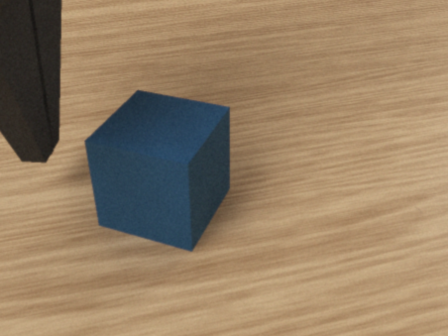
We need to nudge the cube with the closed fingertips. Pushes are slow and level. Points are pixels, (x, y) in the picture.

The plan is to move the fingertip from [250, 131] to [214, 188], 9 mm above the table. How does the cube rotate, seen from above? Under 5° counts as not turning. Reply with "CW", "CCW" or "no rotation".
CW
